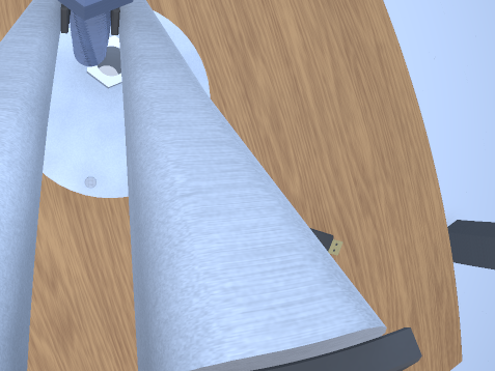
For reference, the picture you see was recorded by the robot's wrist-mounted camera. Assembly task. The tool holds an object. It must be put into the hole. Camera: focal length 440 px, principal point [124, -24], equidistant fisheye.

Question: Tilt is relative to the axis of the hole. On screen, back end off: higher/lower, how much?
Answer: Higher, 3°
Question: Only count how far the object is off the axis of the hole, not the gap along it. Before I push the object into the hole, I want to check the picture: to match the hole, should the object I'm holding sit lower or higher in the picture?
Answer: higher
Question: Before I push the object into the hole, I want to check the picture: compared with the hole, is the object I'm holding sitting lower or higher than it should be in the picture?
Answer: lower
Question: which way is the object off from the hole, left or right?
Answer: left
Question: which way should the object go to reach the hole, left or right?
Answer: right
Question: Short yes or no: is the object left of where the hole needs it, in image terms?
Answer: Yes
